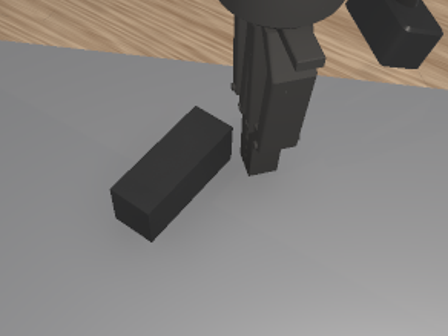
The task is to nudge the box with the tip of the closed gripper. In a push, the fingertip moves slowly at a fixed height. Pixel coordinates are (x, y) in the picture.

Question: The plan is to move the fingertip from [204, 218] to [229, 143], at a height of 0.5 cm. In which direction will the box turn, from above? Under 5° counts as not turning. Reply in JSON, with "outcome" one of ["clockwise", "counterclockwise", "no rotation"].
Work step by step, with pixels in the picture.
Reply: In the picture, it goes mostly up.
The center of mass is at [174, 172]. Projected to the push's height, it's at [174, 183].
The push's line passes right of the center of mass.
Pushing up, right of the center of mass, turns it counterclockwise.
Answer: {"outcome": "counterclockwise"}
